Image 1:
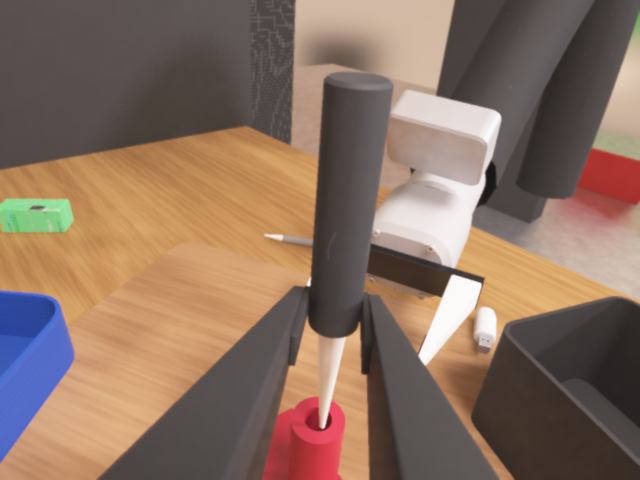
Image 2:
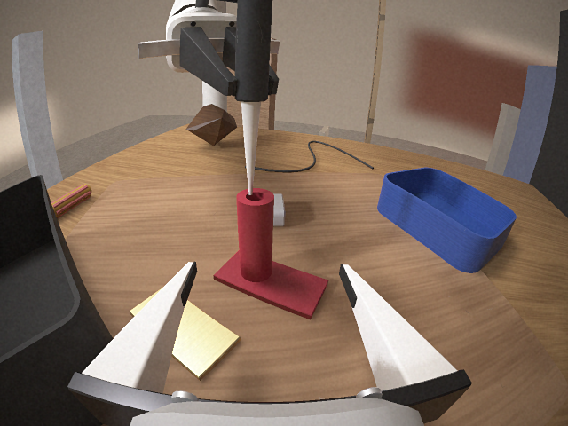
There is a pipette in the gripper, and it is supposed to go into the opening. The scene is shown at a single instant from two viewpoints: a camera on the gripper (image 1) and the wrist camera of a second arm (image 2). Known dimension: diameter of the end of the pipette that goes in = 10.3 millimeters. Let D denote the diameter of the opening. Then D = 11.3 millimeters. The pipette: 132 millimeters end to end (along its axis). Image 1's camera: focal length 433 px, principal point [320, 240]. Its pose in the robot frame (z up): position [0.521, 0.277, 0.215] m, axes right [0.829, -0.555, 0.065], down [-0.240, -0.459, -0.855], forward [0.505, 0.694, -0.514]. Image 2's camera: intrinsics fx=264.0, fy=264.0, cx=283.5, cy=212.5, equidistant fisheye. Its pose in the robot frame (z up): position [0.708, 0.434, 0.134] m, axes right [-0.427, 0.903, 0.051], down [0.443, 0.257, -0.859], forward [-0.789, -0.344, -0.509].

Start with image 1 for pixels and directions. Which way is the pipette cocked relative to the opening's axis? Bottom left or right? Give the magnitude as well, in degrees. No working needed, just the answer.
0°

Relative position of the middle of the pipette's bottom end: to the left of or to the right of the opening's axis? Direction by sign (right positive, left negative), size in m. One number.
+0.0018

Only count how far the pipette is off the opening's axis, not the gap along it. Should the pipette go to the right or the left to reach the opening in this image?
The left

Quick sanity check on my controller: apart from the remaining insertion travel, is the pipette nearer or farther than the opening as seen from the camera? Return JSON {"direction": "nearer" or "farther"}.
{"direction": "nearer"}

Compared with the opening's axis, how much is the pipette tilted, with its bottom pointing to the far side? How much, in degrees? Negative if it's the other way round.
0
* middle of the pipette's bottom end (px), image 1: [322, 426]
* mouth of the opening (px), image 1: [318, 419]
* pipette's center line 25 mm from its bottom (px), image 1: [326, 382]
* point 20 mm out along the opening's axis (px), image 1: [321, 385]
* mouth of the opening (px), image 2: [255, 196]
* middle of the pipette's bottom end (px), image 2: [250, 194]
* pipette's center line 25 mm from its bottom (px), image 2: [250, 153]
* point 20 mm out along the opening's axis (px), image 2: [255, 163]
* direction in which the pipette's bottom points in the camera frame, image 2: [-0.05, 0.86, 0.51]
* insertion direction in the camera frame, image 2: [-0.05, 0.86, 0.51]
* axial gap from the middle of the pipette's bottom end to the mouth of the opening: 0.0001 m
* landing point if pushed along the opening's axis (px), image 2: [250, 194]
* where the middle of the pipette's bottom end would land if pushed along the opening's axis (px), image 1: [322, 426]
